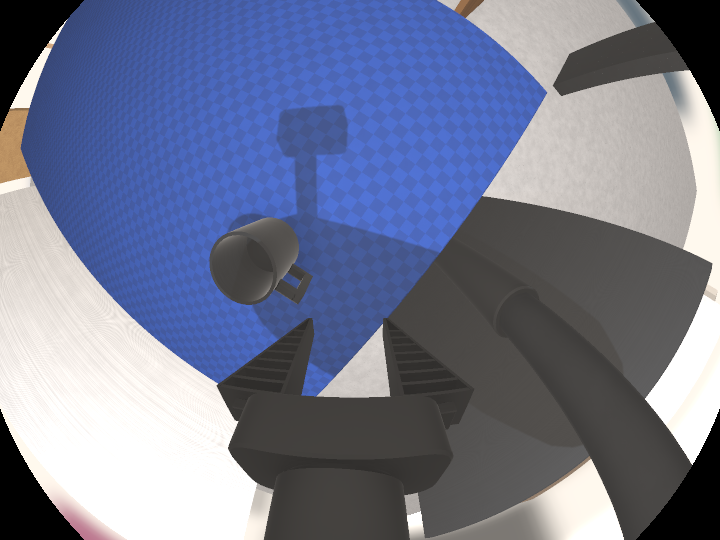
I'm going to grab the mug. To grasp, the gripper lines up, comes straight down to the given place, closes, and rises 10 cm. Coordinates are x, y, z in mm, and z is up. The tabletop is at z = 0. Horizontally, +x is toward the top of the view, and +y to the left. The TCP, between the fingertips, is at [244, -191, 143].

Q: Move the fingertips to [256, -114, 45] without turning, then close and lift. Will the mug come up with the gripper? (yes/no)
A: yes

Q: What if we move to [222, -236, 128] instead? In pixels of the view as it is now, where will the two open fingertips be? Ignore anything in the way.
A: [377, 339] and [435, 336]

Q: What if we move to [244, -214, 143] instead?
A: [347, 326] and [416, 325]

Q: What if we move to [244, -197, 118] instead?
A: [326, 308] and [387, 308]

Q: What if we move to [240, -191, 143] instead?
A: [313, 331] and [382, 331]
